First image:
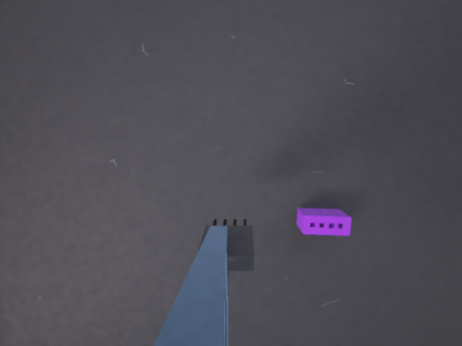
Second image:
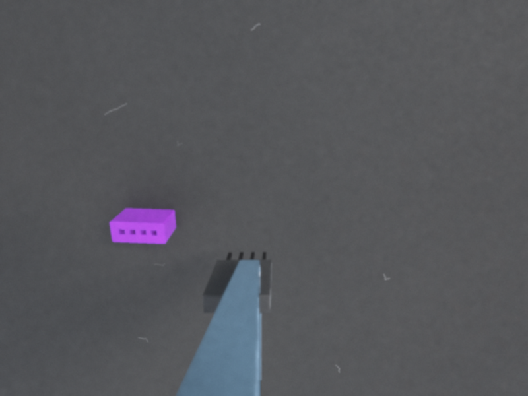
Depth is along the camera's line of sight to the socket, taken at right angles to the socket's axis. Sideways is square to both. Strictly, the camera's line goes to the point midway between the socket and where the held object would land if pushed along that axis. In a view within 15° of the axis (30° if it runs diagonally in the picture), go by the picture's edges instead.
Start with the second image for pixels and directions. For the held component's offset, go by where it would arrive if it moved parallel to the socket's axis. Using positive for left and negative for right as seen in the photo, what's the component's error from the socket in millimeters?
-33.3 mm

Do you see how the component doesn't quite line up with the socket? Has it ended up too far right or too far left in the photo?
It's ended up too far right.

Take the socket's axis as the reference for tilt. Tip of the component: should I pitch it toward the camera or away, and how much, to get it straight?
Toward, 5.9°

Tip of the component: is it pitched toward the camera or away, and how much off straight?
Away, 5.9°
